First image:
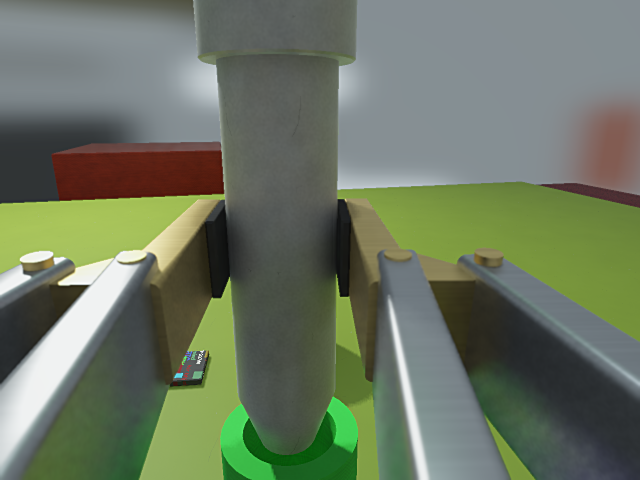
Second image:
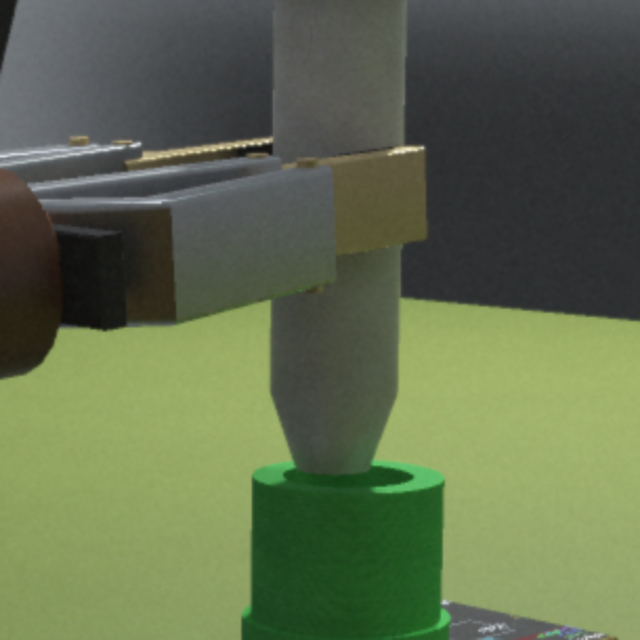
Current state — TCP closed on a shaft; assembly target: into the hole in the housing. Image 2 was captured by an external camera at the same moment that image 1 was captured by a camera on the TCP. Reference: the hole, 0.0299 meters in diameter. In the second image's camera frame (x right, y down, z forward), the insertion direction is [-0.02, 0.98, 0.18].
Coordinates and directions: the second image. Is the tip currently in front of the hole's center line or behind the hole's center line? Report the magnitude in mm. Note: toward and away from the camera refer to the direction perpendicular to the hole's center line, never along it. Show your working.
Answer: The second image: tip at [332, 467], hole at [348, 475]
The first image: tip at [288, 434], hole at [289, 429]
Let g be the gap along the axis, d the offset away from the second image's camera, and s the offset to the right in the second image
s ≈ -3.6 mm
In the second image it looks 1.7 mm out along the axis: 0.98 g + 0.18 d = 1.7
In the first image it looks -0.5 mm across the axis (right is positive): -0.68 d + 0.74 s = -0.5
Solving: g = 2.3 mm, d = -3.2 mm
So: in front, 3.2 mm

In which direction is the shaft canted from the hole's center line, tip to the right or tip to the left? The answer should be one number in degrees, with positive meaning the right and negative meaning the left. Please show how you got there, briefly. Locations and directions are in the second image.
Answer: Tip at [332, 467]
50 mm back along its center line: [336, 245]
If it were straight, that would be at [336, 245]
The difference has a component of 0.0 px to the right
At about 4.52 px/mm, that's 0.0 / 4.52 = 0.0 mm
Its top leans asin(0.0 / 50) = 0° that way
So: 0

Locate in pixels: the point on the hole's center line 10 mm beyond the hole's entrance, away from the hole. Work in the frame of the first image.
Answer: [289, 402]

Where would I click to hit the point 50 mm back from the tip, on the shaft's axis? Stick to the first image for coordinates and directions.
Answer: [284, 283]

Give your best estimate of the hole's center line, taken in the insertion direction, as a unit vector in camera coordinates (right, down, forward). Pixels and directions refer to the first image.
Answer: [0.00, 0.96, 0.29]

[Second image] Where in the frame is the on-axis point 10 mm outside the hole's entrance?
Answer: [349, 432]

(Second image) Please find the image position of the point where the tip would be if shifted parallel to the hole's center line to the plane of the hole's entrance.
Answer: [332, 477]

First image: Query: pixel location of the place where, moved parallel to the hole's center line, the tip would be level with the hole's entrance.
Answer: [288, 440]
